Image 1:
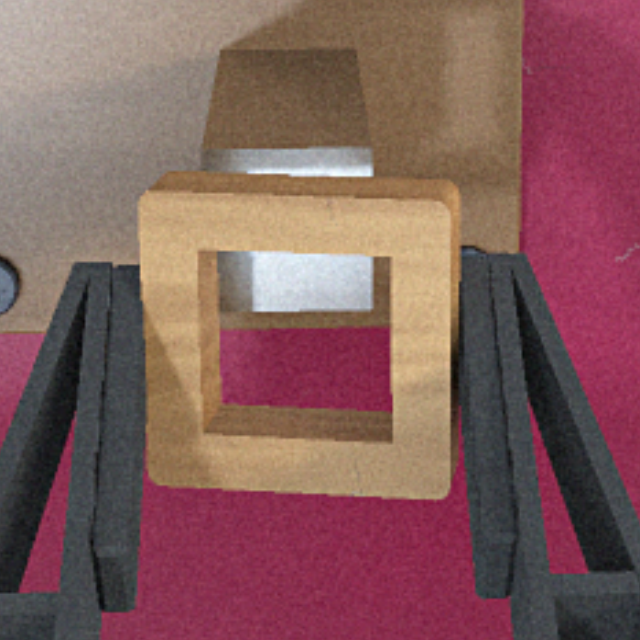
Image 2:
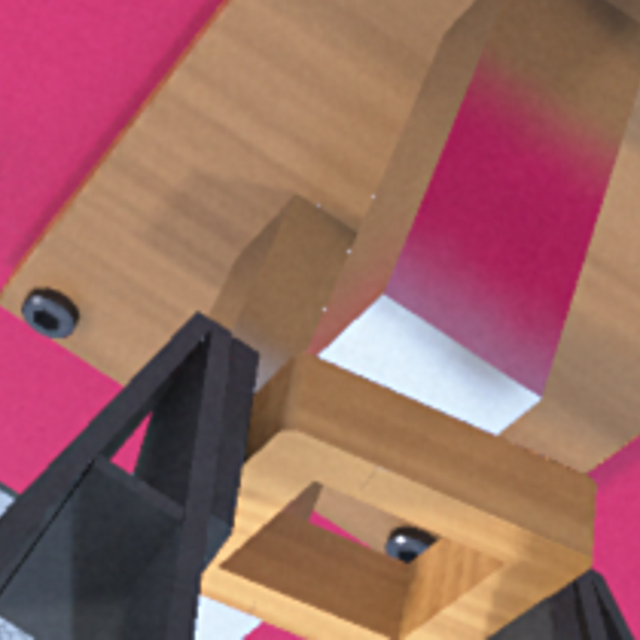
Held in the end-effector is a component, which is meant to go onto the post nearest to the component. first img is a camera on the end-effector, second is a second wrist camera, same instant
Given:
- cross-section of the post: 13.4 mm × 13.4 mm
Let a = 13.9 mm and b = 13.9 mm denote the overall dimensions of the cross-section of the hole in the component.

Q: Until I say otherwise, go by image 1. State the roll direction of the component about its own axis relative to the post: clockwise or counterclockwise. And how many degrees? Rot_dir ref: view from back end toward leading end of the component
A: 0°

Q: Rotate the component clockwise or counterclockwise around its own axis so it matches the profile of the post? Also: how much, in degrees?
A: 0°

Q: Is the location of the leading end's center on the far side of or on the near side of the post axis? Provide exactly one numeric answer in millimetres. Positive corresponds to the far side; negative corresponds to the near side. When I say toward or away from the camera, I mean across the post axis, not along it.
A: 3.4

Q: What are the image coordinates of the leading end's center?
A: (310, 319)

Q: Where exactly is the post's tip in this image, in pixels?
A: (287, 230)

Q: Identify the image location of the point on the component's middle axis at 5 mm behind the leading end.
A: (297, 342)

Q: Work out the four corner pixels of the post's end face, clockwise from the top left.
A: (201, 149), (371, 147), (372, 309), (204, 312)

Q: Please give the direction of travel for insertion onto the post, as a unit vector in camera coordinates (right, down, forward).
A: [-0.08, -0.22, 0.97]

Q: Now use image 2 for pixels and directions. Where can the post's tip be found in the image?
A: (414, 388)

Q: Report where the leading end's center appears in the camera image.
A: (369, 485)

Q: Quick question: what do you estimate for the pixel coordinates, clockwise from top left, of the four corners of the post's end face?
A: (295, 378), (383, 294), (541, 398), (444, 476)

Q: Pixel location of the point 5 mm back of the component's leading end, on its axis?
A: (360, 553)

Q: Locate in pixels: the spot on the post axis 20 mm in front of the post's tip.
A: (327, 620)

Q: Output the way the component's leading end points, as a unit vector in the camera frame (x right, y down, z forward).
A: [0.17, -0.68, 0.71]

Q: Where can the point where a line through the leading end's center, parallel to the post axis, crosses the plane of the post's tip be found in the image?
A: (419, 354)

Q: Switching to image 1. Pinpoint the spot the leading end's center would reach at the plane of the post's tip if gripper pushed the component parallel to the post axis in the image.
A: (309, 271)
